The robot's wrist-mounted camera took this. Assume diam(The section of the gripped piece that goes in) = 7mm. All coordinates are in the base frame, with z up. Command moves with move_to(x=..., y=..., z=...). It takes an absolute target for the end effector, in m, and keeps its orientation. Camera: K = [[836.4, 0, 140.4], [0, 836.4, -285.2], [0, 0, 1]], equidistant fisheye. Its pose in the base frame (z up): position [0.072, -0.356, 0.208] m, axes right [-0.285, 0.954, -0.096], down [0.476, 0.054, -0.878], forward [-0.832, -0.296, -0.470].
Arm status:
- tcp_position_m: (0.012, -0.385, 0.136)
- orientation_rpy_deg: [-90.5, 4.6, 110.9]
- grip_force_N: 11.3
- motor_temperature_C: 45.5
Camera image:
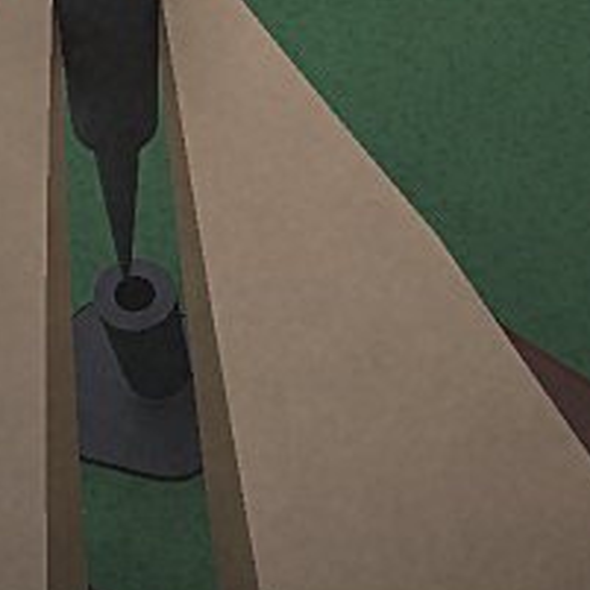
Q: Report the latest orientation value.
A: [-90.5, 4.6, 110.9]
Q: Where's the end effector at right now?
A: (0.012, -0.385, 0.136)
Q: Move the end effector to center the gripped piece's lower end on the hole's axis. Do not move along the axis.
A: move_to(x=0.012, y=-0.384, z=0.136)
